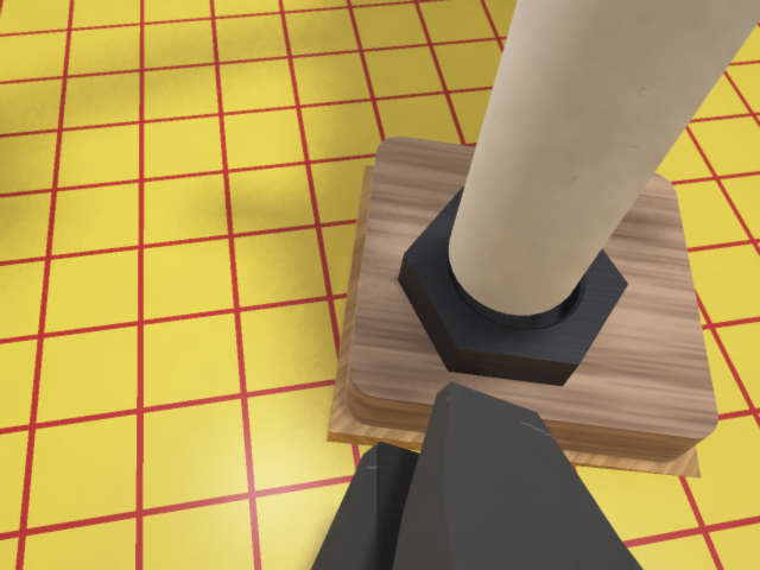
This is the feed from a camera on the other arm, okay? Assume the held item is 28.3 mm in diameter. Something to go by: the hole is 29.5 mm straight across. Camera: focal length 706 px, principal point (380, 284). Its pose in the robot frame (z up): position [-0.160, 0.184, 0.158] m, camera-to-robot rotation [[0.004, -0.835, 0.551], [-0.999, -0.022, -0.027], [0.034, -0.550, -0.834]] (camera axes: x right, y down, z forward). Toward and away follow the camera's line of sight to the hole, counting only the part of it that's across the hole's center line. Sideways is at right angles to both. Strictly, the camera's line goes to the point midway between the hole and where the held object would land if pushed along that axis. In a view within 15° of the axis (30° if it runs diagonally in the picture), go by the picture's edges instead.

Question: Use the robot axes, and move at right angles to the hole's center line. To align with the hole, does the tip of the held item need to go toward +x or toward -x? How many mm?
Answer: 1.7 mm +x
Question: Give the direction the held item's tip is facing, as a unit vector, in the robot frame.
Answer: [0.13, 0.02, -0.99]
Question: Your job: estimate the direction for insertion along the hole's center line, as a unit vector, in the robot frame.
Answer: [0.01, 0.07, -1.00]
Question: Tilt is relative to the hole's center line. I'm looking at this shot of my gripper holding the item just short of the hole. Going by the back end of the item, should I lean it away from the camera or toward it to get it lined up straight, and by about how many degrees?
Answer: Away from the camera, 8°
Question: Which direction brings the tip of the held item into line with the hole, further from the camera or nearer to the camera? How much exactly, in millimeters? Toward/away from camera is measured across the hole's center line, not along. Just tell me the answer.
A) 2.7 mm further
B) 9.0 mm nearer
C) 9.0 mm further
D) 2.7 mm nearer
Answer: A
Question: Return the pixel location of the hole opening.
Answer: (516, 268)
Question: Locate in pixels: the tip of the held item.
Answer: (514, 254)
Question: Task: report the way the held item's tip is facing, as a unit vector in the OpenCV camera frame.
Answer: [-0.05, 0.43, 0.90]
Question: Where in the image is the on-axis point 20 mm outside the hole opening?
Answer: (544, 212)
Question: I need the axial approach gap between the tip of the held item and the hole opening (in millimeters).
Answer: 7.7
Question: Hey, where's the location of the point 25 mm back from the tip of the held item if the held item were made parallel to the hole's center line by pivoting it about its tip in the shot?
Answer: (551, 174)
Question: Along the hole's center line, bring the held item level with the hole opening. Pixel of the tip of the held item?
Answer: (505, 274)
